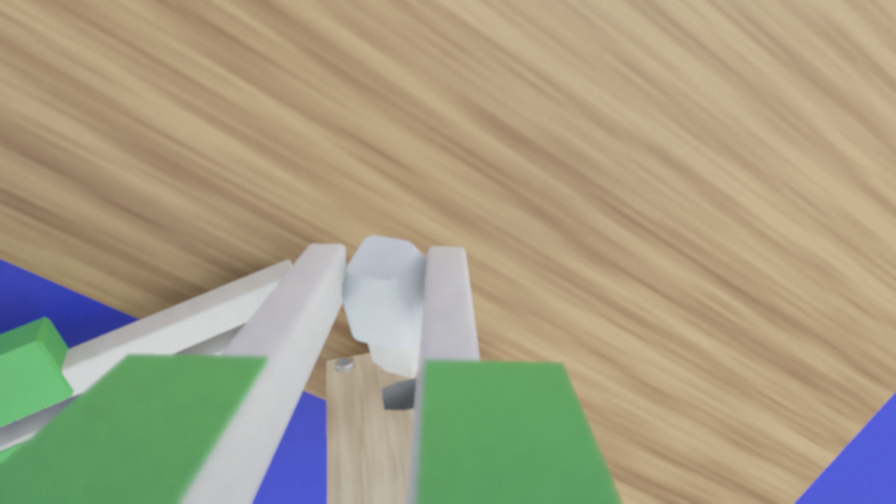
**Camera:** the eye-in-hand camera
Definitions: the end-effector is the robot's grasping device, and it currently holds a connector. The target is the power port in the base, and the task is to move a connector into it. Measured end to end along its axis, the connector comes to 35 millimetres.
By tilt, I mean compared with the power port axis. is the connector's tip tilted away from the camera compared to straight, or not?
yes
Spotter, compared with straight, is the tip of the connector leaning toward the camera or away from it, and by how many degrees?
Away from the camera, 19.9°
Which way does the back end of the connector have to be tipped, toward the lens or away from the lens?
Away from the lens
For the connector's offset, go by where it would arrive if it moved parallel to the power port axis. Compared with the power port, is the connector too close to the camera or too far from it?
Too close
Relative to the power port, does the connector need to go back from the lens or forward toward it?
Back from the lens, 1.5 mm.
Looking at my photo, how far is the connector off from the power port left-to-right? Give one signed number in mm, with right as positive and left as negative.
+0.8 mm
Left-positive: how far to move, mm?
0.8 mm
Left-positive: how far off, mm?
-0.8 mm
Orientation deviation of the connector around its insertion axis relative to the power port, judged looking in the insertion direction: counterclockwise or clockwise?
clockwise
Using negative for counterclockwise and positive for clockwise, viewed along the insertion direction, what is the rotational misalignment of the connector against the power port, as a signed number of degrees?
+31.3°
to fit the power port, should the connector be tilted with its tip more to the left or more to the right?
left
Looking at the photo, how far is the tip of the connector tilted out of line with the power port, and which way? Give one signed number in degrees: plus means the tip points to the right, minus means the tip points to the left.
2.0°
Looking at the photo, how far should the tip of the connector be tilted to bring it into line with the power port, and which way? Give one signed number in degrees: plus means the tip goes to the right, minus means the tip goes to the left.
-2.0°
